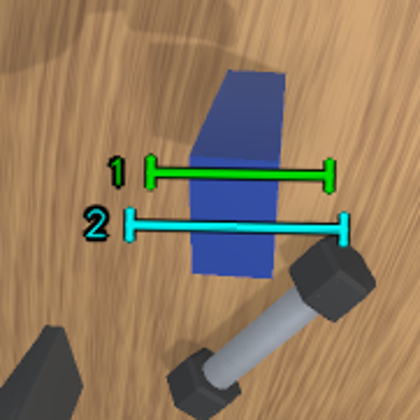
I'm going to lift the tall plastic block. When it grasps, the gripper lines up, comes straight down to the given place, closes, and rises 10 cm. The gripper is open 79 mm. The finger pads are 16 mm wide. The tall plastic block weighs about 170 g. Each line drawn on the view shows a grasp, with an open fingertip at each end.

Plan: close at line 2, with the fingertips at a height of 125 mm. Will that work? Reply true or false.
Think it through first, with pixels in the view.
Open fingertips: (129, 224) and (343, 229)
Way in: clear.
Between the pads: nothing. They close 4 mm short of it.
Answer: false
